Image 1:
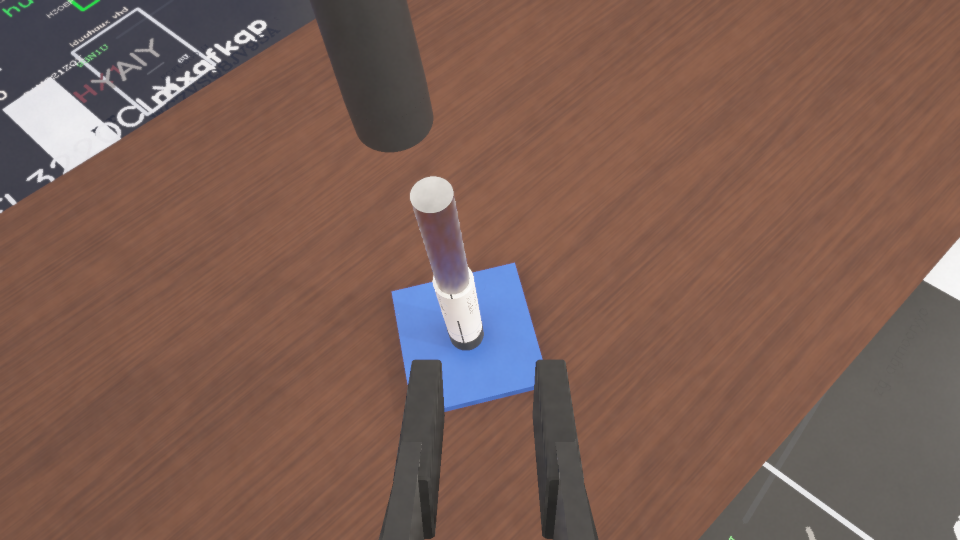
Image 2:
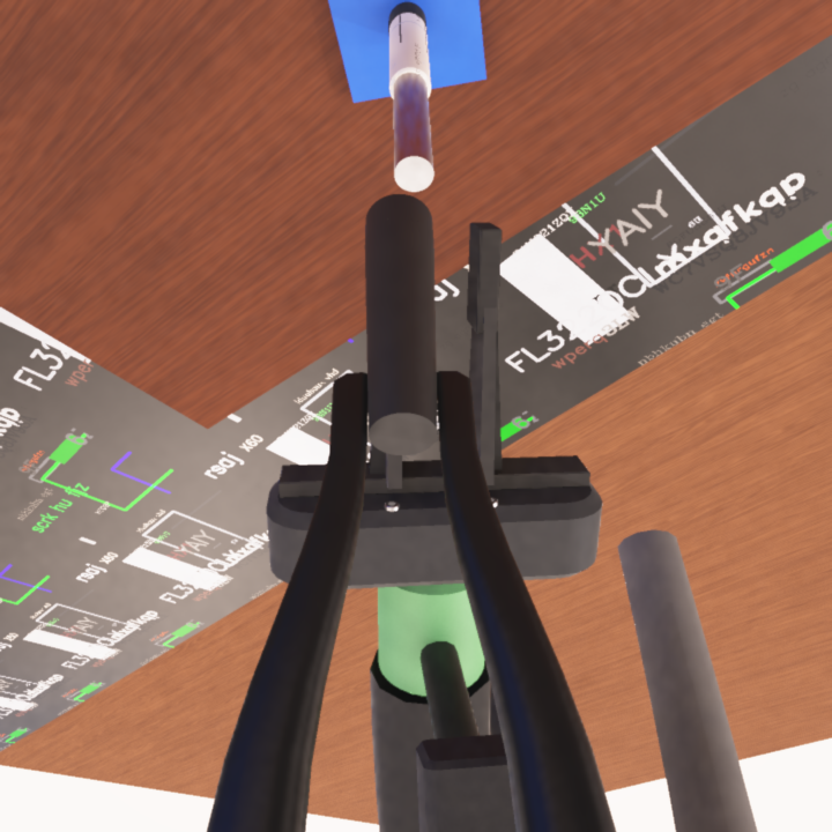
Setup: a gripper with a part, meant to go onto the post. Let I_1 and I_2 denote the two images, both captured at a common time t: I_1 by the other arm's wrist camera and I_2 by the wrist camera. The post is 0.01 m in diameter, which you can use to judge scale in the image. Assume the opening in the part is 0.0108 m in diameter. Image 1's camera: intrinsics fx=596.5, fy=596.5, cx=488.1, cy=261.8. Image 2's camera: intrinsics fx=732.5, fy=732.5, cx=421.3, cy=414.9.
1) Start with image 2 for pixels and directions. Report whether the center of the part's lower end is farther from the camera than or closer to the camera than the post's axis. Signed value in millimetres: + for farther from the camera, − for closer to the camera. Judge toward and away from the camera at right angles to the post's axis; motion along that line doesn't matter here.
-2.1
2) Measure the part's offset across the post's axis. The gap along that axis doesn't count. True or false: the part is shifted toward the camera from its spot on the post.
True
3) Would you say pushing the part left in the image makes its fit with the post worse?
Yes
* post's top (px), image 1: [431, 194]
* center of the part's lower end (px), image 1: [394, 121]
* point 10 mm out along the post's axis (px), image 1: [425, 168]
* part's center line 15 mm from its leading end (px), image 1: [377, 64]
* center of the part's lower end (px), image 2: [399, 222]
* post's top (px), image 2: [414, 174]
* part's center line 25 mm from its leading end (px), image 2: [400, 294]
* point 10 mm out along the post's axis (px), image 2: [415, 197]
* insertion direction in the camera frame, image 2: [-0.03, -0.77, 0.64]
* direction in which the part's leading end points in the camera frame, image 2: [-0.03, -0.77, 0.64]
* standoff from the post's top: 23.0 mm
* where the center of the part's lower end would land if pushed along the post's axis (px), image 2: [397, 167]
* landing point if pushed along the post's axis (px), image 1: [414, 188]
